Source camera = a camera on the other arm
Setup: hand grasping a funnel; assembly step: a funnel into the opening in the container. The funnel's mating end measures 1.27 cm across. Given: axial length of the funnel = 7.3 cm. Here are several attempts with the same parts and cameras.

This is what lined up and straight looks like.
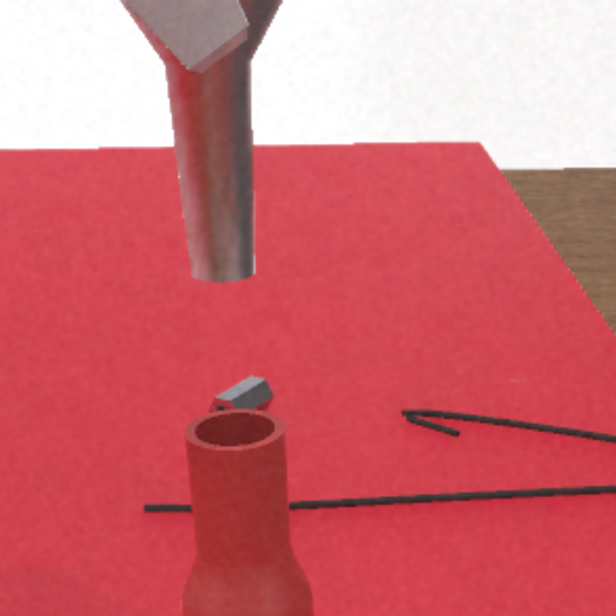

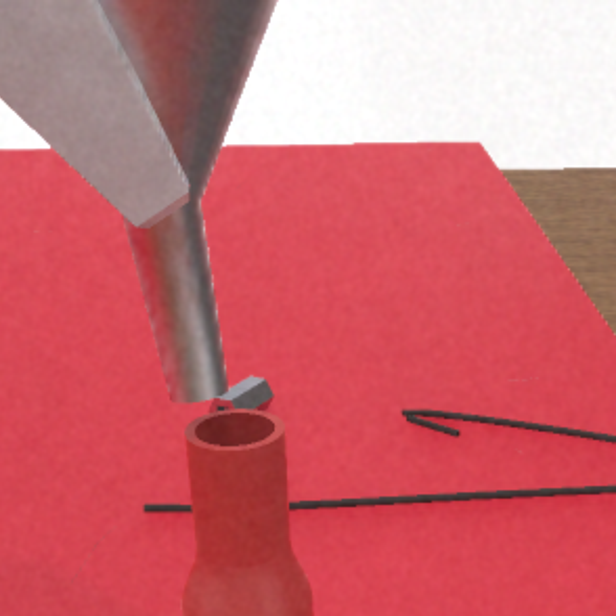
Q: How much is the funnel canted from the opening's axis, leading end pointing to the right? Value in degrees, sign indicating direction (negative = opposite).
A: 6
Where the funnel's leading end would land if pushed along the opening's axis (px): (202, 426)
